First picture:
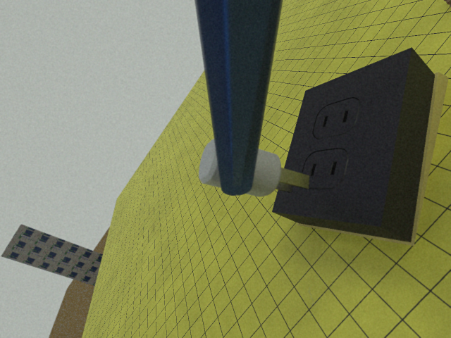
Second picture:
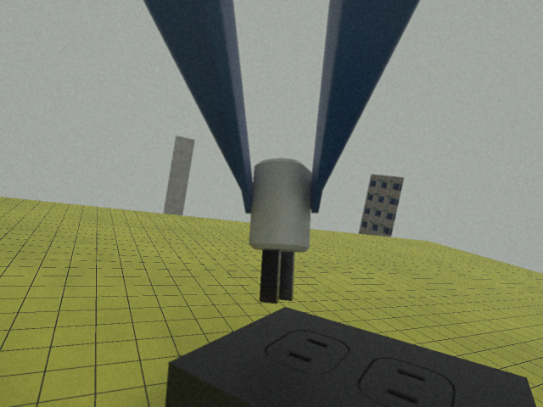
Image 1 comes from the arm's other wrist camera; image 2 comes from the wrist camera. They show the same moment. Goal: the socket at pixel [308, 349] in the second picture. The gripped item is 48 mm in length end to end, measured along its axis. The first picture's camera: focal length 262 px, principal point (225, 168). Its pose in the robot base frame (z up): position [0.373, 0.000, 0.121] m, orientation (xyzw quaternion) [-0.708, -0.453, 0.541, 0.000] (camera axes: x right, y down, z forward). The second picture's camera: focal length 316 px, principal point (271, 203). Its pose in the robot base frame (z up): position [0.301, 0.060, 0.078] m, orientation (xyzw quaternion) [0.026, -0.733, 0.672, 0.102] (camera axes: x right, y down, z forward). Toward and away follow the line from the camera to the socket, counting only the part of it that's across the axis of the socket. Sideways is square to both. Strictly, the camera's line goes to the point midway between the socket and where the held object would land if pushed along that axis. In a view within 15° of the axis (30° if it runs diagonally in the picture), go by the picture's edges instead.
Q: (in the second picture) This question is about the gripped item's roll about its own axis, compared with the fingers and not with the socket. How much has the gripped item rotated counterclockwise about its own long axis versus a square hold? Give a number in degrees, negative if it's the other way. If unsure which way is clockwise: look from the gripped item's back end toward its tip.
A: -24
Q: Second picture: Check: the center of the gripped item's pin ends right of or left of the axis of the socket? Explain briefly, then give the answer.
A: Tip at (276, 301), socket at (308, 349)
Gap along the axis ≈ 12.0 mm
Pushed straight in, it lands at (273, 336)
Its miss has a component of 35.5 px left
Scale that way ≈ 3.03 px/mm
Offset = 35.5 / 3.03 = 11.7 mm
Answer: Left
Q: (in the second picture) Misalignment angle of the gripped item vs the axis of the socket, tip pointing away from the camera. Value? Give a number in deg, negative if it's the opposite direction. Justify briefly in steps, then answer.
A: If it were straight, the gripped item would be seen about 72° from end-on
It's seen about 84° from end-on
Its back end leans 84 - 72 = 12° away from the camera, so its tip points toward the camera
Answer: -12
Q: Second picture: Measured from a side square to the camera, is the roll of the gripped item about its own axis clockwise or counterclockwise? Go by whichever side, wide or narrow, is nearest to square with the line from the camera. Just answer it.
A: Clockwise
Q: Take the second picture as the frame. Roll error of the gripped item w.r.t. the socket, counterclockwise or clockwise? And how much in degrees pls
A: 6 deg counterclockwise
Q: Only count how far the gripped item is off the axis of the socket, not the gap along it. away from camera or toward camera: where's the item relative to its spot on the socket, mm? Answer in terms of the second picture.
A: away from camera, 6.5 mm
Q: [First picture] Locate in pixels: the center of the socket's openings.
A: (322, 168)
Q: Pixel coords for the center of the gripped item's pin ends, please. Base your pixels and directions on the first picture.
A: (299, 184)
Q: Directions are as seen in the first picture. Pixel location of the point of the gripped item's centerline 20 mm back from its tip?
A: (264, 175)
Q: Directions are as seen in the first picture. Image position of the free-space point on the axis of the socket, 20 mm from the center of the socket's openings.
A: (295, 152)
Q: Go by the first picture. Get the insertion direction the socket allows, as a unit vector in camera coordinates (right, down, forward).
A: [0.81, 0.38, 0.45]
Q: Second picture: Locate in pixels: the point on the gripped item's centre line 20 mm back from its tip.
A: (279, 243)
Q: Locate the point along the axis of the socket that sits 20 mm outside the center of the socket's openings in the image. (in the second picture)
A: (313, 287)
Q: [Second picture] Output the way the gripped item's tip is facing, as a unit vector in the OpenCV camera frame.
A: [-0.05, 0.98, -0.19]
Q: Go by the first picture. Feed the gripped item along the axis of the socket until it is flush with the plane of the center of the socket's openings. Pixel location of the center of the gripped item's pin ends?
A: (316, 193)
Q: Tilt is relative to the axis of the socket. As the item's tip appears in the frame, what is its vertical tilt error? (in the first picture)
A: Tip tilted up
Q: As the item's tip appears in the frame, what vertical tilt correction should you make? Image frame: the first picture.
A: Tip tilted down
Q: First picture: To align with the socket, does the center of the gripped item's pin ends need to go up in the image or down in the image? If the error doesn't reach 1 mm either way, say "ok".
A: Up
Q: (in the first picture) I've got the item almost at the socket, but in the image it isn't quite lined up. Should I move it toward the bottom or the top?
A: top
